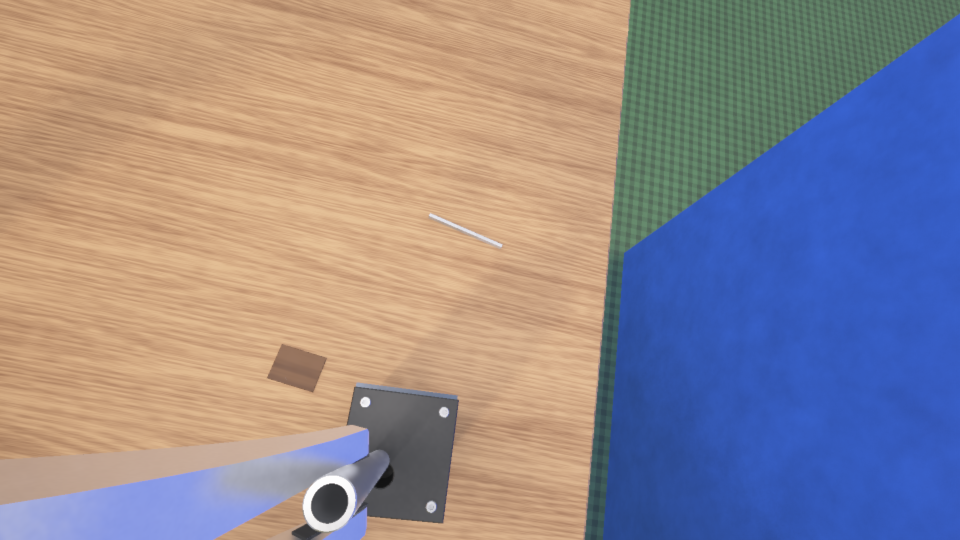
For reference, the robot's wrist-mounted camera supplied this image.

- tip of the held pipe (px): (378, 461)
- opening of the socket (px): (381, 475)
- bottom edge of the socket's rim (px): (380, 488)
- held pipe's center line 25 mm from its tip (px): (373, 465)
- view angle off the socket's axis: 7°

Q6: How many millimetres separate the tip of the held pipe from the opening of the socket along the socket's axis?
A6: Hard to tell from nearly end-on: probably 0 to 7 mm. A side view would help.
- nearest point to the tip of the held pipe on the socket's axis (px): (381, 476)
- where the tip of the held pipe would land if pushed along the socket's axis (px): (378, 460)

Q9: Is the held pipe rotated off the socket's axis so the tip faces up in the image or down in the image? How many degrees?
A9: 3° down

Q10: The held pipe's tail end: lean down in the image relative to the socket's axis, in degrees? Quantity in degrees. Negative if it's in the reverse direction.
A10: -3

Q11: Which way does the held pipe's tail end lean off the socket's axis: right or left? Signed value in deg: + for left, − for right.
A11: +1

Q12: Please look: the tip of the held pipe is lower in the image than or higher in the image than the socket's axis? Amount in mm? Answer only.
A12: 5.1 mm higher

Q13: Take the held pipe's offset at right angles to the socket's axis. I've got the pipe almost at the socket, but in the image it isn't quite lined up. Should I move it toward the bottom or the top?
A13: bottom
